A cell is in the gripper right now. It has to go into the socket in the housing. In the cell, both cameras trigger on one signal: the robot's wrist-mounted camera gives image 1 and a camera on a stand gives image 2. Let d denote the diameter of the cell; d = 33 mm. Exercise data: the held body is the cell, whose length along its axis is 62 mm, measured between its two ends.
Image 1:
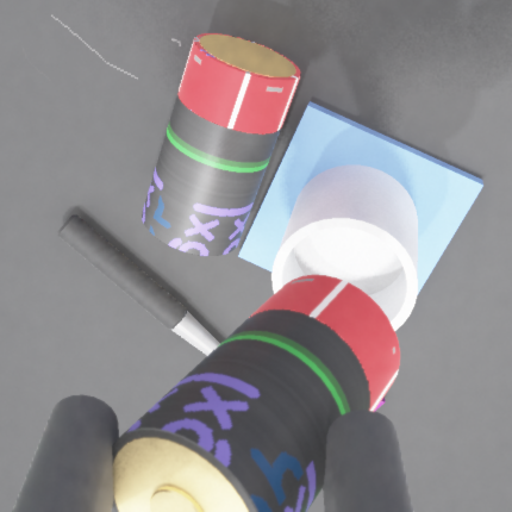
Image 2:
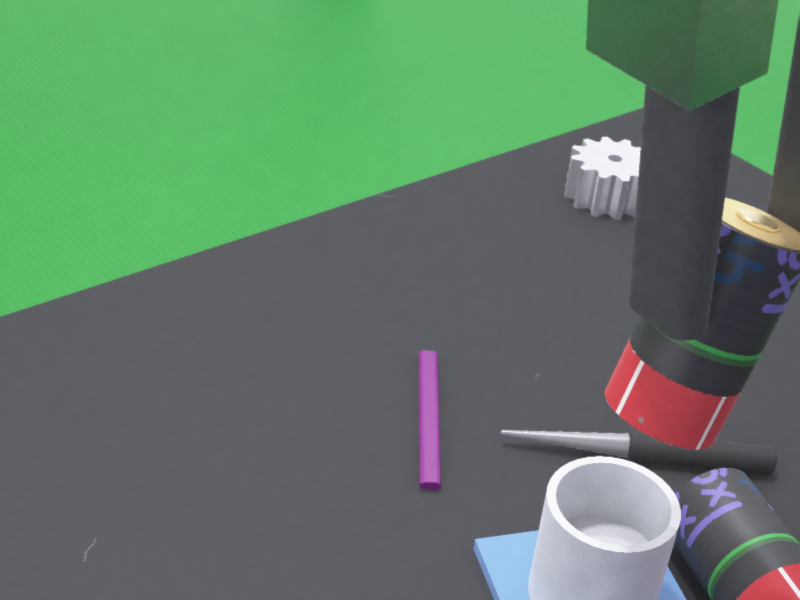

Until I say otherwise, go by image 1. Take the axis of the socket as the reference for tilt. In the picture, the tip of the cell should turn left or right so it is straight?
left

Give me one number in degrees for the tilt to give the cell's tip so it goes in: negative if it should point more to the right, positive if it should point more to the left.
+19°

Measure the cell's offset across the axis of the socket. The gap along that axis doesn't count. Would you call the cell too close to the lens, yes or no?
Yes

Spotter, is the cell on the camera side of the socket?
Yes
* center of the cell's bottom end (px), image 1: (331, 339)
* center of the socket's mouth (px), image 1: (343, 284)
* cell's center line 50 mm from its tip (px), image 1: (215, 474)
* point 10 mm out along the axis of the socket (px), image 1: (340, 302)
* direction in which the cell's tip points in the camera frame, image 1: [0.51, -0.33, 0.79]
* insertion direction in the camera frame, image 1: [0.21, -0.38, 0.90]
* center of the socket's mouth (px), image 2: (613, 502)
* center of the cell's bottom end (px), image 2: (659, 415)
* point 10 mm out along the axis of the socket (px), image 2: (619, 478)
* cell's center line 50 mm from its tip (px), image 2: (737, 259)
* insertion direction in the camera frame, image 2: [-0.08, 0.81, 0.58]
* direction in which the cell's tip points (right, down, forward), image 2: [-0.33, 0.86, 0.39]
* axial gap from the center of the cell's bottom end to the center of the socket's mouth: 41 mm
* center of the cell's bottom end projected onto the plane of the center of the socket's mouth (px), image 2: (632, 520)
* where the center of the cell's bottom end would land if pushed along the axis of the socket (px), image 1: (346, 257)
